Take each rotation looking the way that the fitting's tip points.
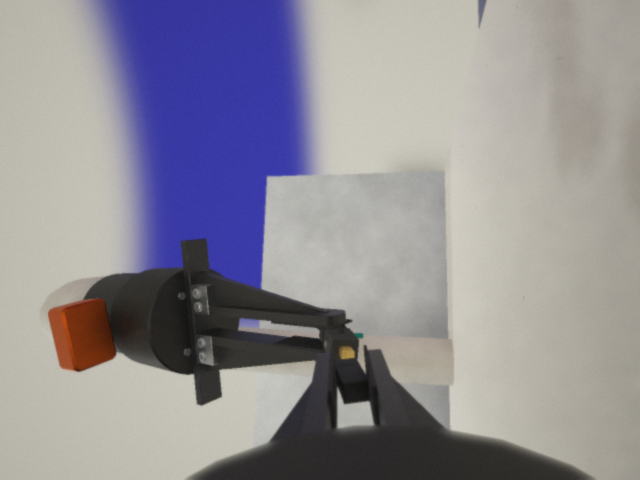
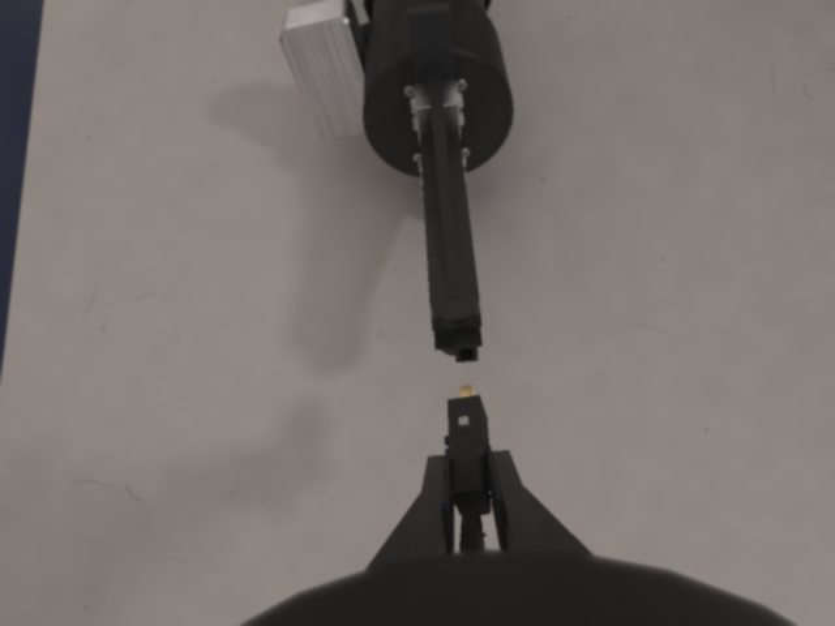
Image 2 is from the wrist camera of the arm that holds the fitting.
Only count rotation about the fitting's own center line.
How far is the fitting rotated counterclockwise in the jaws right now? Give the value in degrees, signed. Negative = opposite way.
10
